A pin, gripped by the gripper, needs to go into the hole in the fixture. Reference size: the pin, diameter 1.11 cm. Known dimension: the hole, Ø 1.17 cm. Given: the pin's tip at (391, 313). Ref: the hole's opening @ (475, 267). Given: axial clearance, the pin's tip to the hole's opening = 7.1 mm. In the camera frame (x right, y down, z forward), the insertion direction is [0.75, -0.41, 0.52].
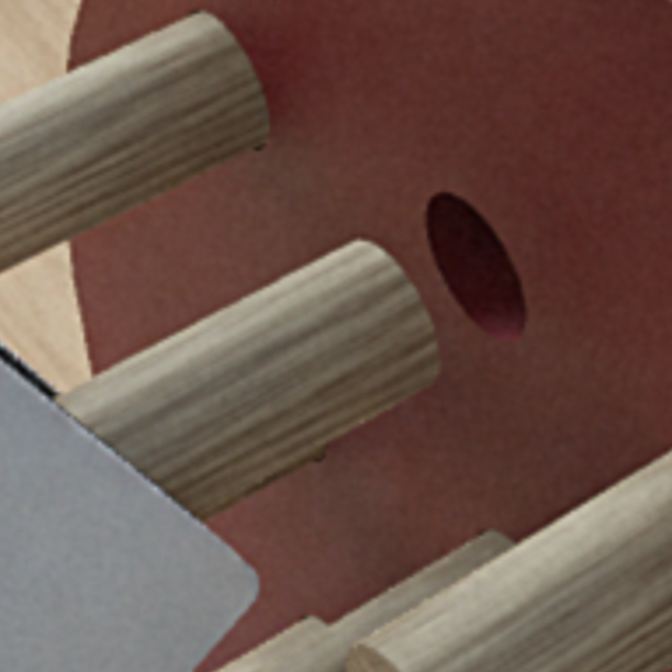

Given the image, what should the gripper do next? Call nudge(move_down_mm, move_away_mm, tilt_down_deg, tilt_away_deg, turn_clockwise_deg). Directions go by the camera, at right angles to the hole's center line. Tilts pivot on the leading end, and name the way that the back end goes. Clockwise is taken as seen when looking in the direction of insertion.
nudge(-0.1, -0.2, 0, 0, 0)

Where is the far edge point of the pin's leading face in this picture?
(364, 328)

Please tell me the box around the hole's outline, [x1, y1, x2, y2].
[425, 191, 526, 341]

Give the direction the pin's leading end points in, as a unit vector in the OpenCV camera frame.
[0.75, -0.41, 0.53]

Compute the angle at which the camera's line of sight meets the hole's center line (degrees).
65.4

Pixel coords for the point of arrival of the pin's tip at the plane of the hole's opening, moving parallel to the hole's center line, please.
(474, 268)

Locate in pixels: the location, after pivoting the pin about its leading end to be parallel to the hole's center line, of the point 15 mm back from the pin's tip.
(205, 415)
